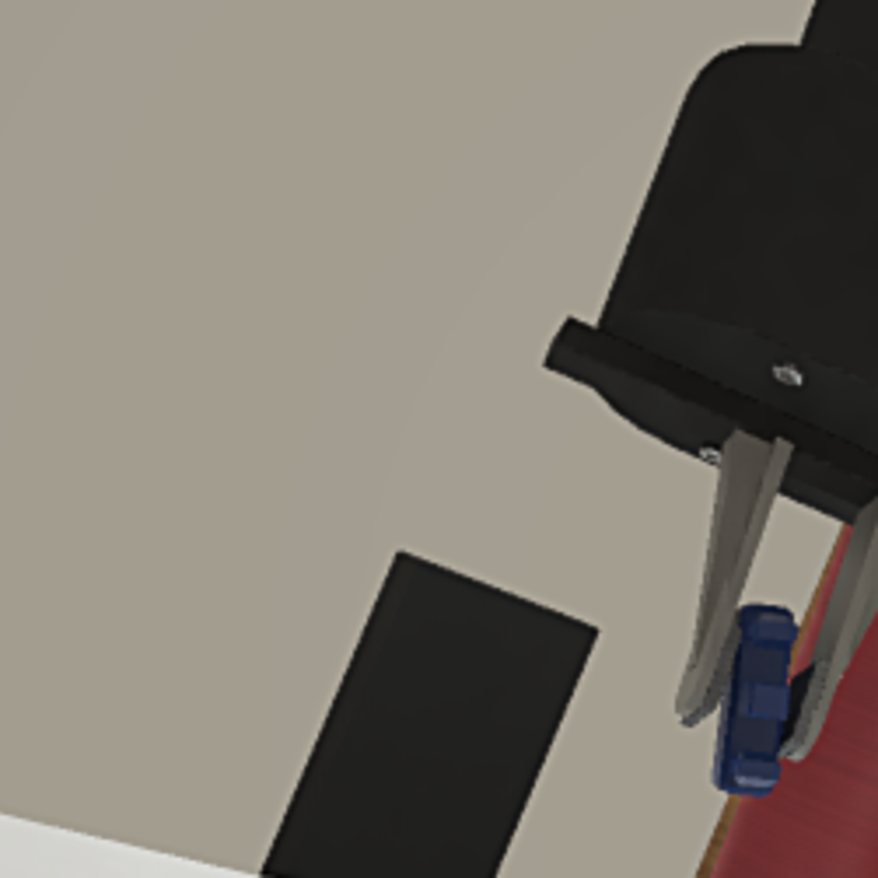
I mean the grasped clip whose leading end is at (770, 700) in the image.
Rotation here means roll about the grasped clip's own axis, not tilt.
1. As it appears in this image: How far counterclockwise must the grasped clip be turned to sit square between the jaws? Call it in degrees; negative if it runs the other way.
-15
